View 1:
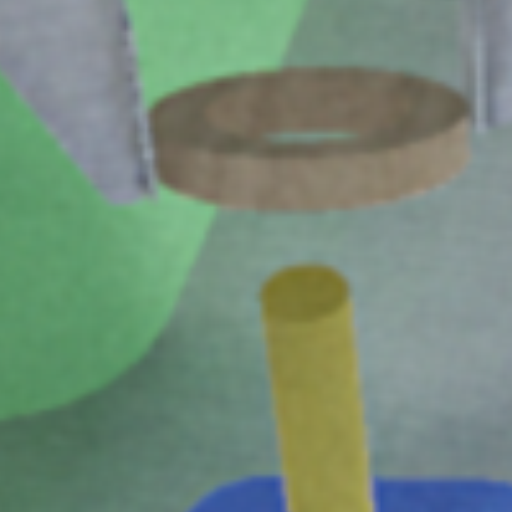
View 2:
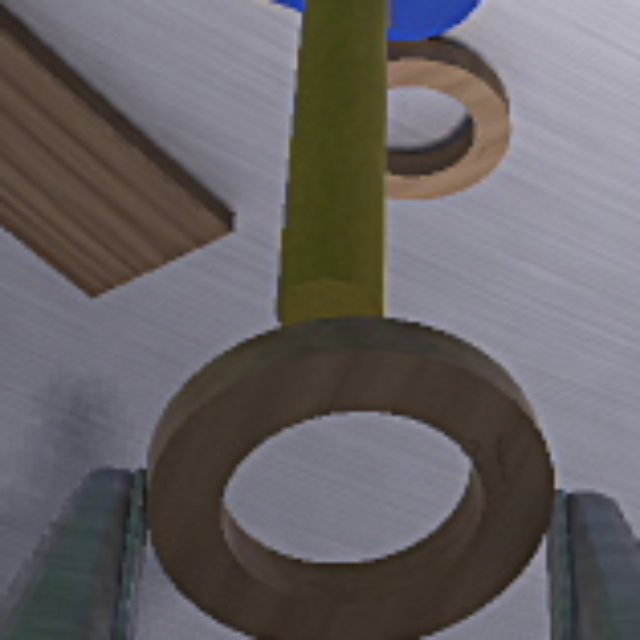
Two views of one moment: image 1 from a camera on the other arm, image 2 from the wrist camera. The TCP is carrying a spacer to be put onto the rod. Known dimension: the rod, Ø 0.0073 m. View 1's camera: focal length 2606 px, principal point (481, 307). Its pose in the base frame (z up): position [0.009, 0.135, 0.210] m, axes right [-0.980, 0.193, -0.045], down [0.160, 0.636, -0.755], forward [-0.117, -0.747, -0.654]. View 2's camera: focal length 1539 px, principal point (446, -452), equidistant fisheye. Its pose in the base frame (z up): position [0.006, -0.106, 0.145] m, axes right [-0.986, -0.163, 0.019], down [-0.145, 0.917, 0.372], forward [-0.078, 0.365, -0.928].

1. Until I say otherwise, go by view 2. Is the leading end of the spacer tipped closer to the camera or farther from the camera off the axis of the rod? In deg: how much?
farther, 19°
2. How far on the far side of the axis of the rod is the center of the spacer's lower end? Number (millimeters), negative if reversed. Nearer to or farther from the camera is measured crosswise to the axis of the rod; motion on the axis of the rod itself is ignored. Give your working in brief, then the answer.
View 2: leading end at (345, 473), rod at (329, 313)
View 1: leading end at (309, 162), rod at (304, 292)
Let g be the gap along the axis, d the offset away from view 2's camera, and s the offset to the right in view 2
s ≈ 1.5 mm
In view 2 it looks 10.3 mm out along the axis: 0.77 g + 0.64 d - 0.01 s = 10.3
In view 1 it looks 9.8 mm out along the axis: 0.76 g - 0.64 d + 0.1 s = 9.8
Solving: g = 13.0 mm, d = 0.4 mm
So: 0.4
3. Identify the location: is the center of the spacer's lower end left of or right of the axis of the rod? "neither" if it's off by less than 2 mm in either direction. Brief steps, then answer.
Leading end at (345, 473), rod at (329, 313)
Gap along the axis ≈ 13.1 mm
Pushed straight on, it lands at (350, 318)
Its miss has a component of 21.8 px right
Scale that way ≈ 14.83 px/mm
Offset = 21.8 / 14.83 = 1.5 mm
So: neither
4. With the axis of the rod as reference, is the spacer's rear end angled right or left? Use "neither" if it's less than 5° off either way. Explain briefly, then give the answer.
Leading end at (345, 473)
10 mm back along its center line: (365, 574)
If it were straight, that would be at (341, 607)
The difference has a component of 22.1 px right
At about 17.66 px/mm, that's 22.1 / 17.66 = 1.3 mm
Its rear end leans asin(1.3 / 10) = 7° that way, so its leading end points left
So: right
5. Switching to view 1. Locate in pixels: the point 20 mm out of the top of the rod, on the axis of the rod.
(280, 89)
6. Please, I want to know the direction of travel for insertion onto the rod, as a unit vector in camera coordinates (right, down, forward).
[0.05, 0.76, 0.65]
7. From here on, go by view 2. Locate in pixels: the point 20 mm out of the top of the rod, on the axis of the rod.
(317, 560)
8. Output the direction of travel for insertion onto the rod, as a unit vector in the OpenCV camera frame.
[-0.02, -0.37, 0.93]
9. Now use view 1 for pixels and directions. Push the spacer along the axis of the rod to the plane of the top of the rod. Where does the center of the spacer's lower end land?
(324, 291)
